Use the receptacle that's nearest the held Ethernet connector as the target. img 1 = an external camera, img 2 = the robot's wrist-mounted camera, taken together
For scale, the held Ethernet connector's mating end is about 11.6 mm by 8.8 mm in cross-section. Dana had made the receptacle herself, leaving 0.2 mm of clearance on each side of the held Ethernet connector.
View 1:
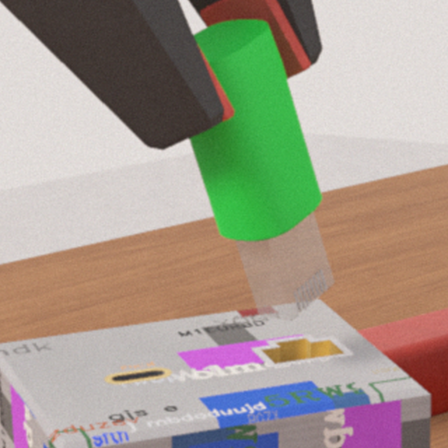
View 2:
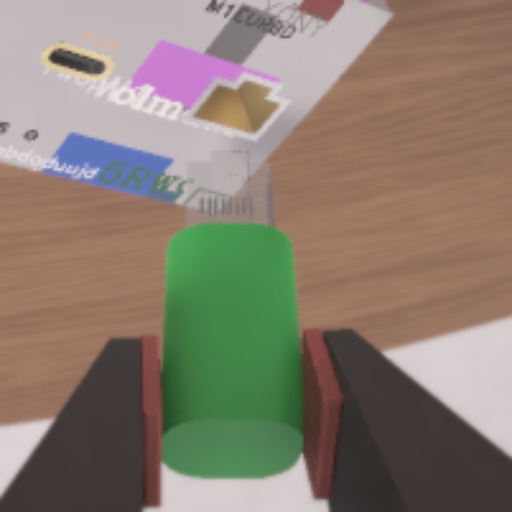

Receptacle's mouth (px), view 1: (302, 351)
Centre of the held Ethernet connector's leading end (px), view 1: (297, 301)
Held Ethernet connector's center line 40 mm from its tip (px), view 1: (225, 69)
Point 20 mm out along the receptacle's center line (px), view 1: (300, 233)
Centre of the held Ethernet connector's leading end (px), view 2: (227, 178)
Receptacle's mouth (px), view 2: (237, 110)
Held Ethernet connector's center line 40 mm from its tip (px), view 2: (231, 417)
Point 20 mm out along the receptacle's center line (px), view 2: (276, 215)
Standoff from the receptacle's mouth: 10.4 mm
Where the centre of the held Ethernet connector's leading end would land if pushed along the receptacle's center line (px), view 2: (209, 126)
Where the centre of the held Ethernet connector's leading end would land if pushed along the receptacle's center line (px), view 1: (299, 362)
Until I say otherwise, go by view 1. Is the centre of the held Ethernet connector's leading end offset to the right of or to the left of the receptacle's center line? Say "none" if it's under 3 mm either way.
none
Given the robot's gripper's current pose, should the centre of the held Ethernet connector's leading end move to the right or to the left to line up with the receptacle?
Right
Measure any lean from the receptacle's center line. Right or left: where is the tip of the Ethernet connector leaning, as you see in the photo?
right
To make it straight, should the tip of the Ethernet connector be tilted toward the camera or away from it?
The tip should be tilted 7° toward the camera.
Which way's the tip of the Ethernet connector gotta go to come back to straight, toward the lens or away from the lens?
Toward
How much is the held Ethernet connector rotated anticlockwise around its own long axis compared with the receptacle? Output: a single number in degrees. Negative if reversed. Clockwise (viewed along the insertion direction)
+32
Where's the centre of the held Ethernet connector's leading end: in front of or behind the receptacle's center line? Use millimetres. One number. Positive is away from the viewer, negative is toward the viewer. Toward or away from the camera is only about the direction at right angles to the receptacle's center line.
-4.8
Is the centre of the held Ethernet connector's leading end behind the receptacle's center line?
No
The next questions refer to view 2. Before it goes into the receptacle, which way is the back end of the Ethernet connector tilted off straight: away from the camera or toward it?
The back end is tilted 11° toward the camera.
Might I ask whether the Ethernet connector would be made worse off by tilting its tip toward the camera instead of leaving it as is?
No
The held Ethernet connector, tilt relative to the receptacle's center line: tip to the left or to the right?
Right
